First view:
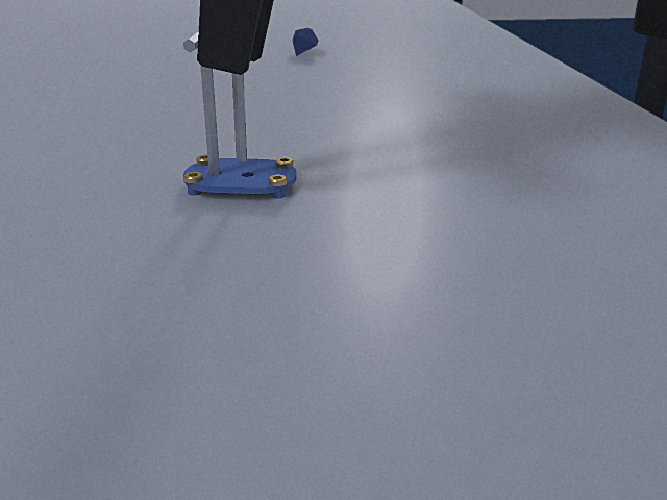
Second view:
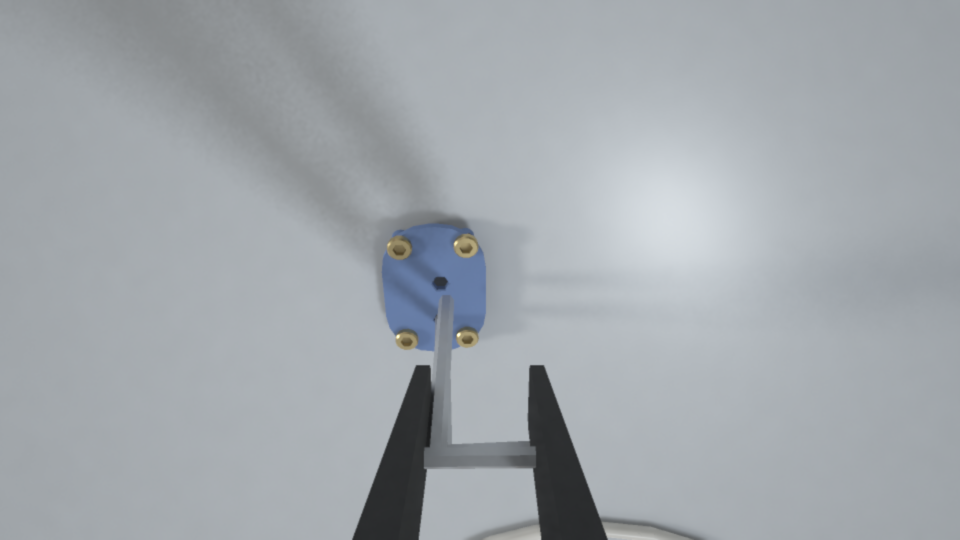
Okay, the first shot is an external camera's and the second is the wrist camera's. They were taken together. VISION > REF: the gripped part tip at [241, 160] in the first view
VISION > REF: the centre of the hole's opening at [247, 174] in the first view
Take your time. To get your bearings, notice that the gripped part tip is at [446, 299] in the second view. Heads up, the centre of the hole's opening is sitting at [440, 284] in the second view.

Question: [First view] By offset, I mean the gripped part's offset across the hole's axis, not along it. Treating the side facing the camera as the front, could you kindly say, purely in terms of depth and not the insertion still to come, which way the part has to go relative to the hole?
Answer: Toward the back
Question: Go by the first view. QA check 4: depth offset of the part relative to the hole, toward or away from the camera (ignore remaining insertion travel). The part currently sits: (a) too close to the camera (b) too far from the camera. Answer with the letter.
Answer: a
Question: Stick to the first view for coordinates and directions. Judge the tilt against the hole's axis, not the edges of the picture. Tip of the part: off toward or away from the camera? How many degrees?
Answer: Toward, 3°
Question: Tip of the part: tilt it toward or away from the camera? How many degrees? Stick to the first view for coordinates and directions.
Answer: Away, 3°
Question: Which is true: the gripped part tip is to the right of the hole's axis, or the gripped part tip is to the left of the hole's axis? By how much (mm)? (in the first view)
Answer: Left, 1.8 mm
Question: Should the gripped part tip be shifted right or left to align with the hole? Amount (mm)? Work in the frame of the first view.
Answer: Right, 1.8 mm
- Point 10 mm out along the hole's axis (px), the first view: [246, 148]
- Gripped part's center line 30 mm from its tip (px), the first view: [238, 77]
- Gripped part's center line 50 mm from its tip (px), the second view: [436, 438]
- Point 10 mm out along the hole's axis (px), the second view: [440, 304]
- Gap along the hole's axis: 5.8 mm
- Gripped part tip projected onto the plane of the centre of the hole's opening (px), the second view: [446, 288]
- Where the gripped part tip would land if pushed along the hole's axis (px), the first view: [242, 175]
